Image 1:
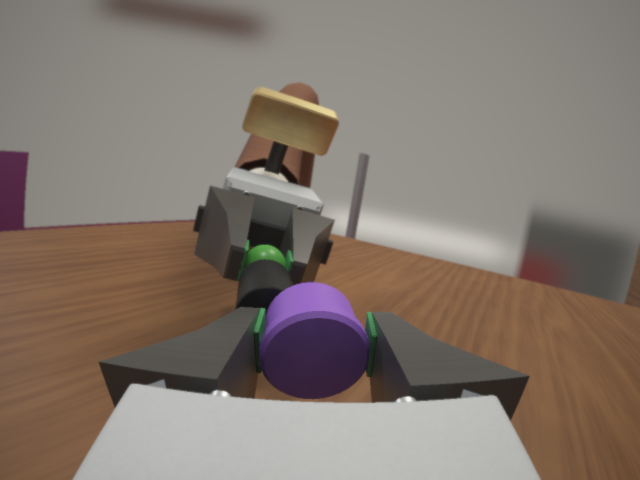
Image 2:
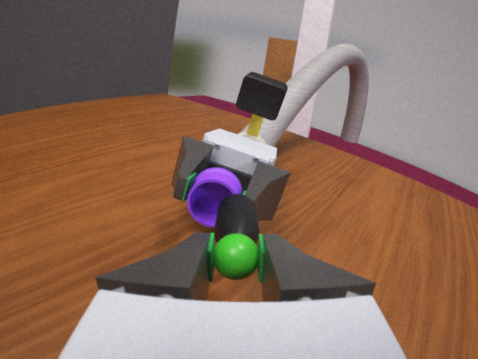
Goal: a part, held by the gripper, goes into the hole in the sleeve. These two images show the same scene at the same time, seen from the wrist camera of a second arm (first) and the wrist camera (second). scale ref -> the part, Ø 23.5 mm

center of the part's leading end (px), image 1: [266, 315]
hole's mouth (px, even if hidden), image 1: [309, 322]
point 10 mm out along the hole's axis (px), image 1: [307, 308]
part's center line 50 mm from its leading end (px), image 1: [264, 265]
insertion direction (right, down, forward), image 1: [0.10, 0.32, -0.94]
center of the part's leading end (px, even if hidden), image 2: [237, 211]
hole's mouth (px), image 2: [212, 204]
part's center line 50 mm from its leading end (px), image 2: [236, 258]
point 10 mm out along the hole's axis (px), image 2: [210, 210]
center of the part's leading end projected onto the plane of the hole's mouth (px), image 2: [237, 209]
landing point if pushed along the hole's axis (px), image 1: [266, 319]
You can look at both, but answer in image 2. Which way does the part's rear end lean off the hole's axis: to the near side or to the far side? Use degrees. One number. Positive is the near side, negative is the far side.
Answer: -0.9
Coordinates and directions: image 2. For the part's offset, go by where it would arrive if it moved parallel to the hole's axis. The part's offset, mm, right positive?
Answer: 16 mm
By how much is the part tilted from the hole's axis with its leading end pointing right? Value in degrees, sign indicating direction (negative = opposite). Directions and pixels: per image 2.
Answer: -2.9
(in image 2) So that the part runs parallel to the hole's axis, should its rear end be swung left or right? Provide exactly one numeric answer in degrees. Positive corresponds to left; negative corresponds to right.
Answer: +2.9
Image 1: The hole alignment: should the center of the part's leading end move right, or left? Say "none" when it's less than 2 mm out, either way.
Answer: right
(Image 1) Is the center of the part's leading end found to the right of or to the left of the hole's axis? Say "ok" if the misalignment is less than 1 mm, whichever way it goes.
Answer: left
